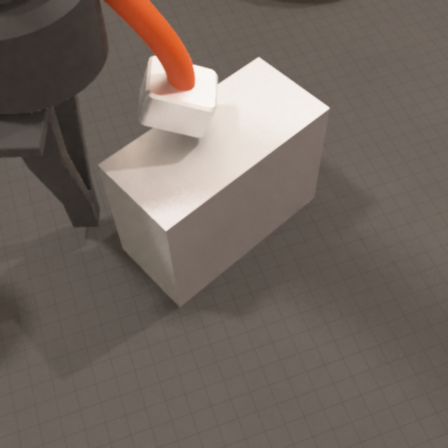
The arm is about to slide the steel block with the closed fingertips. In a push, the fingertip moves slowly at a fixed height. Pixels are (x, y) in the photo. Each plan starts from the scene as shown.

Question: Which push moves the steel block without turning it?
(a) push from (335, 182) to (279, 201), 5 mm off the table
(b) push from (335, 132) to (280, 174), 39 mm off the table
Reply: (a)
